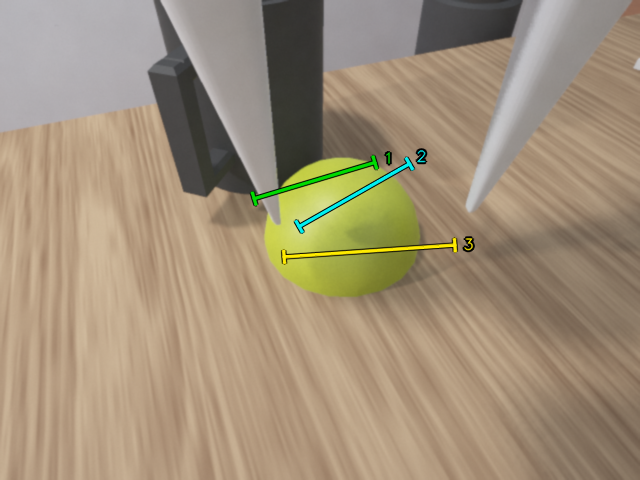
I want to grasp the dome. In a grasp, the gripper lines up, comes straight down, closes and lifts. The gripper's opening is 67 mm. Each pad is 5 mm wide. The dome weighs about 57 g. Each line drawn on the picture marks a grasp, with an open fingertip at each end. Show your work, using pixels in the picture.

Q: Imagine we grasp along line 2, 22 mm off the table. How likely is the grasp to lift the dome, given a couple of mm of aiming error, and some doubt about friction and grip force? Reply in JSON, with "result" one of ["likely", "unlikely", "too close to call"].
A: Open fingertips: [299, 226] and [409, 163]
Way in: a finger hits the dome at [300, 222].
Answer: {"result": "unlikely"}
